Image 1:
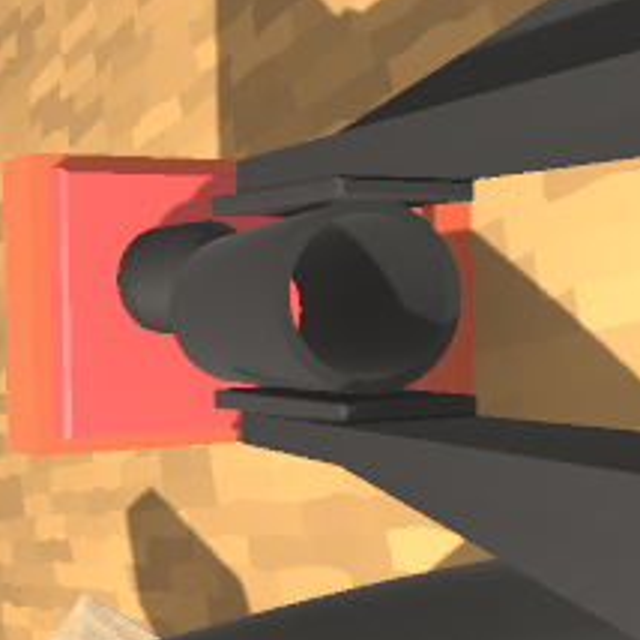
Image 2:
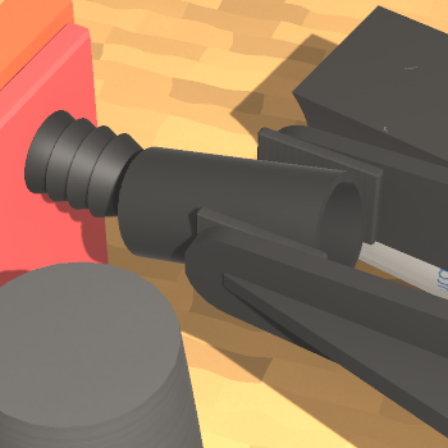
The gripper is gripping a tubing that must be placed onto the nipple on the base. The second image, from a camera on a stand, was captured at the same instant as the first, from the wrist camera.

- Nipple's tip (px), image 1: (227, 276)
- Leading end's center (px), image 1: (240, 309)
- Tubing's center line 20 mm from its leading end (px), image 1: (295, 303)
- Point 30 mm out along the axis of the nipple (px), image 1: (362, 268)
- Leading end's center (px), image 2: (147, 201)
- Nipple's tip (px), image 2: (131, 182)
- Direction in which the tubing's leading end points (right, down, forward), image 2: [-0.91, -0.12, 0.40]
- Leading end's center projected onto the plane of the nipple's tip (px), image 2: (117, 190)
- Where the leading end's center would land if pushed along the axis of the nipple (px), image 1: (215, 309)
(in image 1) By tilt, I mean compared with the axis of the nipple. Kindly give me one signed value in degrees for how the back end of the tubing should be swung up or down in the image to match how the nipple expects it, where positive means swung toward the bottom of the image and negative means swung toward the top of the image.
+2.2°
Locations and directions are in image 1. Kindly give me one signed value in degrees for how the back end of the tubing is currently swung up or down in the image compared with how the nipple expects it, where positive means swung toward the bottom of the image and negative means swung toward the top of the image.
-2.2°
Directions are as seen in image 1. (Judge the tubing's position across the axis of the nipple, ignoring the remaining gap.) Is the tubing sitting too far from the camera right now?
No
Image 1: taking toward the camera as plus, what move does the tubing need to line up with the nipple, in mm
-2.3 mm
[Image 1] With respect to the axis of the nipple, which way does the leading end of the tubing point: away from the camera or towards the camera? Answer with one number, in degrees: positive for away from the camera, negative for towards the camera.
14.2
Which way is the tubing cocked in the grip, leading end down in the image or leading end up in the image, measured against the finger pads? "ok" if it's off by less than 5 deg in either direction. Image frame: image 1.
ok
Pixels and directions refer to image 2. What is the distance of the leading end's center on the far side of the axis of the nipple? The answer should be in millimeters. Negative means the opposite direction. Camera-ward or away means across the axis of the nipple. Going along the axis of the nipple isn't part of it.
-4.8
